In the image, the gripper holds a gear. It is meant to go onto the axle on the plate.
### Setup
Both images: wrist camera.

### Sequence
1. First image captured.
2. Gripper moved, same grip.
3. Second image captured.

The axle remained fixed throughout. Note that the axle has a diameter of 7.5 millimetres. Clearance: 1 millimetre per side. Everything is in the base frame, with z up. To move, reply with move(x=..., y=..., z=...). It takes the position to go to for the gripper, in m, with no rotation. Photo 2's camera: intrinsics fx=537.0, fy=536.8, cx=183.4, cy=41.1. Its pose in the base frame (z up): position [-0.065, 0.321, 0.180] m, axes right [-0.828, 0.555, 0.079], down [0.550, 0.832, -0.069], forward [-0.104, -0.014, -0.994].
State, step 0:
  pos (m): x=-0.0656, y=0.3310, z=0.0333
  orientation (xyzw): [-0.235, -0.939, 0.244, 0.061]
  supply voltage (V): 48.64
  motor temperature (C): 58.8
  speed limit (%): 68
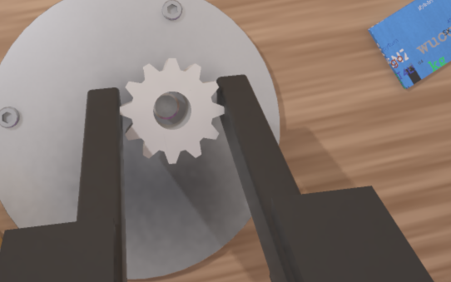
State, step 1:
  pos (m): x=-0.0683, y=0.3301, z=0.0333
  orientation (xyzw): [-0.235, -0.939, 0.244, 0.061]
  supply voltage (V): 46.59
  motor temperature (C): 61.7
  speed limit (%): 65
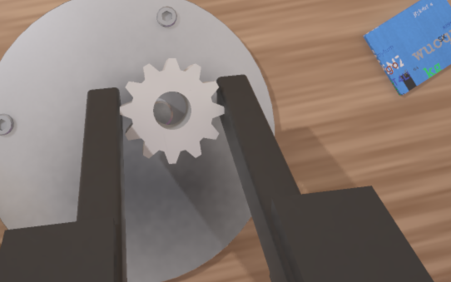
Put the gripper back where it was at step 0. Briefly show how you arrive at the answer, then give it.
Now at x=-0.0683, y=0.3301, z=0.0333
Move by x=0.0027, y=0.0009, z=0.0000
x: -0.0683 + 0.0027 = -0.0656
y: 0.3301 + 0.0009 = 0.3310
z: 0.0333 + 0.0000 = 0.0333
Final answer: move(x=-0.0656, y=0.3310, z=0.0333)
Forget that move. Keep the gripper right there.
move(x=-0.0683, y=0.3301, z=0.0333)
